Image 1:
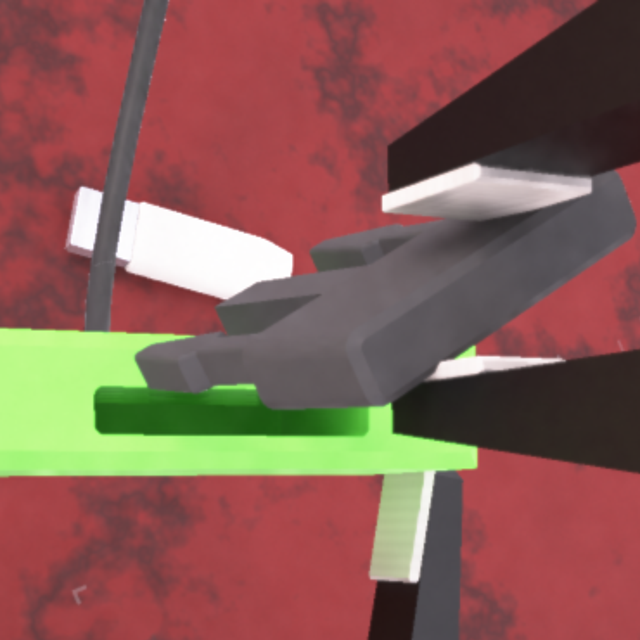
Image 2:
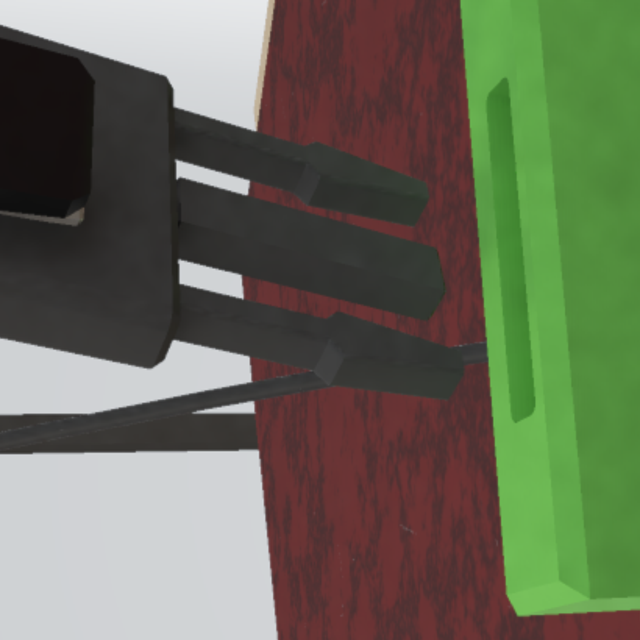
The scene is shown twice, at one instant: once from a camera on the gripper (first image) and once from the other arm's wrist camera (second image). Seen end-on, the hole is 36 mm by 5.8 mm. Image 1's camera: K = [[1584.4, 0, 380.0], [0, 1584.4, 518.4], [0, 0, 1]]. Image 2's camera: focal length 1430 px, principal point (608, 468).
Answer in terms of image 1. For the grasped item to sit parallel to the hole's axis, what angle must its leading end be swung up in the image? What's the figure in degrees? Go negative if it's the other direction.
-5
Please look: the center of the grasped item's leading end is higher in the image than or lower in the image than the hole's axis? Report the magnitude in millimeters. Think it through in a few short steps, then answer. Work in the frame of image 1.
Leading end at (242, 311), hole at (237, 412)
Gap along the axis ≈ 3.5 mm
Pushed straight in, it lands at (231, 315)
Its miss has a component of 95.5 px up in the image
Scale that way ≈ 8.22 px/mm
Offset = 95.5 / 8.22 = 11.6 mm
=> higher, 11.6 mm
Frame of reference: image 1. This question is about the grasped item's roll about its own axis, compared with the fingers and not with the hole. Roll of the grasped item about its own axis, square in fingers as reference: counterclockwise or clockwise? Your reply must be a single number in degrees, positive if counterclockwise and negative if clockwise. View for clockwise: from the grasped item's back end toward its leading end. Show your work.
Across its leading end, its midline runs from (233, 294) to (250, 329)
Square in the fingers, that would run from (242, 292) to (242, 331)
So it's rolled about 30° counterclockwise
=> 30
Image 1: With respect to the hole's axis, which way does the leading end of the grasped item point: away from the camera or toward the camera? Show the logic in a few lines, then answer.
If it were straight, the grasped item would be seen about 23° from end-on
It's seen about 31° from end-on
Its back end leans 31 - 23 = 8° away from the camera, so its leading end points toward the camera
=> toward
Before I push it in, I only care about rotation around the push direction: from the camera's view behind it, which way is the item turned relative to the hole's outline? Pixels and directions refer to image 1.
Counterclockwise
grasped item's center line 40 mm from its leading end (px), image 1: (449, 287)
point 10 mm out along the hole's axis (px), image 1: (268, 407)
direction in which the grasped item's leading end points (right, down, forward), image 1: [-0.59, -0.04, 0.81]
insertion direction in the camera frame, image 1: [-0.44, 0.00, 0.90]
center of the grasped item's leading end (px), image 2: (435, 285)
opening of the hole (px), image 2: (509, 248)
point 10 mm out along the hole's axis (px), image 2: (418, 241)
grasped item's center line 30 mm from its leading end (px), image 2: (158, 212)
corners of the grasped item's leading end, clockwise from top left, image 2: (425, 179), (465, 372), (446, 403), (409, 210)
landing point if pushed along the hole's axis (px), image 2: (465, 287)
